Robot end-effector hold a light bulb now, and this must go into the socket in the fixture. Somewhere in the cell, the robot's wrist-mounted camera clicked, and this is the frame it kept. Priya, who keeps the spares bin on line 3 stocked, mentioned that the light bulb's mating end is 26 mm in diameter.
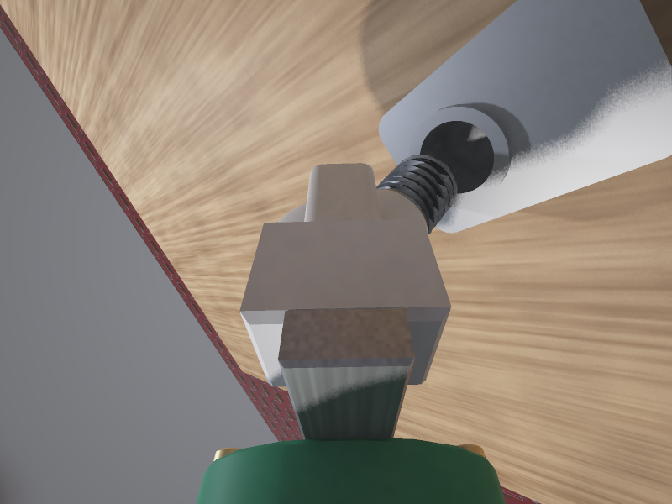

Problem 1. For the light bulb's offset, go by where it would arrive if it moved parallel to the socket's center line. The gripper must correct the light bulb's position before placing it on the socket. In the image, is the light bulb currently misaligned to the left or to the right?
To the left
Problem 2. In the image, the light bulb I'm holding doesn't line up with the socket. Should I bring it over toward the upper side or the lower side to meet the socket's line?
upper
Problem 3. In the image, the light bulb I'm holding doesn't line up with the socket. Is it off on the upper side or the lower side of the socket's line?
lower
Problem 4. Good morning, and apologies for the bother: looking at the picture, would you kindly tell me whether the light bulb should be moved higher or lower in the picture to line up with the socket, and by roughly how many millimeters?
Higher, by 10.2 mm
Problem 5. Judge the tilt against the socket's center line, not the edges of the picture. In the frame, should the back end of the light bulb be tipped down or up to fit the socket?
up
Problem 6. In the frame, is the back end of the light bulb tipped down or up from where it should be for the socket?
down
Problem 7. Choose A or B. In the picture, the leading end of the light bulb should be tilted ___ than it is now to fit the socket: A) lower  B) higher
A
